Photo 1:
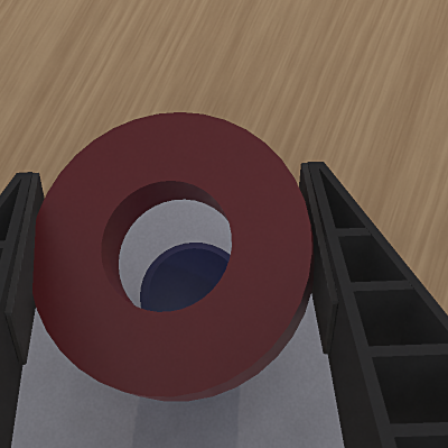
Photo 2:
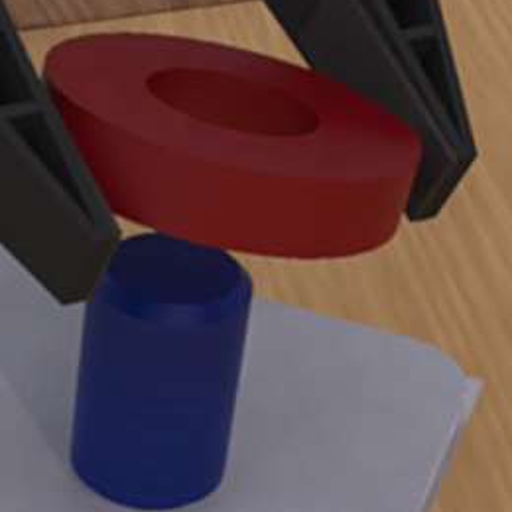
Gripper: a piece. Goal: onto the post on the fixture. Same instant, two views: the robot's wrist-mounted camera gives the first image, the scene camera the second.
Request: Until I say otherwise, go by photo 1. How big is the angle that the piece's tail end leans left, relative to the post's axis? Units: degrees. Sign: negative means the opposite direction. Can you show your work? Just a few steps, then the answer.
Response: Leading end at (178, 259)
10 mm back along its center line: (166, 245)
If it were straight, that would be at (177, 240)
The difference has a component of 11.2 px left
At about 5.77 px/mm, that's 11.2 / 5.77 = 1.9 mm
Its tail end leans asin(1.9 / 10) = 11° that way, so its leading end points right
=> +11
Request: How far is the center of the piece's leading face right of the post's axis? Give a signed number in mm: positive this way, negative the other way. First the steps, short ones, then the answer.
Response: Leading end at (178, 259), post at (195, 292)
Gap along the axis ≈ 14.6 mm
Pushed straight on, it lands at (180, 281)
Its miss has a component of 14.2 px left
Scale that way ≈ 4.95 px/mm
Offset = 14.2 / 4.95 = 2.9 mm
=> -2.9
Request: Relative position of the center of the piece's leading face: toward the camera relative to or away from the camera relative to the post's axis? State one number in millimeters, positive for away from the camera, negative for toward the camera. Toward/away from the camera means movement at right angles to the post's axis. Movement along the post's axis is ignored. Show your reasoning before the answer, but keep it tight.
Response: Photo 1: leading end at (178, 259), post at (195, 292)
Photo 2: leading end at (212, 177), post at (172, 267)
Let g be the gap along the axis, d the offset away from photo 1's camera, and s the offset to the right in photo 1
s ≈ -2.9 mm
In photo 1 it looks 6.1 mm out along the axis: 0.27 g + 0.96 d + 0.03 s = 6.1
In photo 2 it looks 12.3 mm out along the axis: 0.85 g - 0.42 d - 0.31 s = 12.3
Solving: g = 14.6 mm, d = 2.3 mm
=> +2.3
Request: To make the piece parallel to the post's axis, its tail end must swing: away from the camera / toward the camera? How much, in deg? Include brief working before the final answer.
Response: Leading end at (178, 259)
10 mm back along its center line: (166, 245)
If it were straight, that would be at (177, 240)
The difference has a component of 3.3 px toward the camera
At about 5.5 px/mm, that's 3.3 / 5.5 = 0.6 mm
Its tail end leans asin(0.6 / 10) = 3° that way, so its leading end points away from the camera
=> away, 3°
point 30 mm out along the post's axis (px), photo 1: (194, 242)
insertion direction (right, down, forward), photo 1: [0.02, 0.45, 0.89]
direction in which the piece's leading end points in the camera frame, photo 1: [0.21, 0.38, 0.90]
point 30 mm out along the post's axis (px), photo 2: (198, 67)
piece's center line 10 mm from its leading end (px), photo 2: (231, 106)
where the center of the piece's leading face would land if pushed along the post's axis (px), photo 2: (199, 271)
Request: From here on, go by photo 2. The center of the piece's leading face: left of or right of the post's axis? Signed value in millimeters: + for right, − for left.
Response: +3.7
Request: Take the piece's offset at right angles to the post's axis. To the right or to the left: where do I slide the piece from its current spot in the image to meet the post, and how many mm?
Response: To the left, 3.7 mm
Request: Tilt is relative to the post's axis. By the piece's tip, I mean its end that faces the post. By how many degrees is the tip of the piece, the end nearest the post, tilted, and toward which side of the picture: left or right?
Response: 7° to the left
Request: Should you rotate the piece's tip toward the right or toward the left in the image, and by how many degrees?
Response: Toward the right, 7°
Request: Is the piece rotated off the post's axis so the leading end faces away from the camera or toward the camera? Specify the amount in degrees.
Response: toward, 10°
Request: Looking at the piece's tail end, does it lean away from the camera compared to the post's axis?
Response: yes
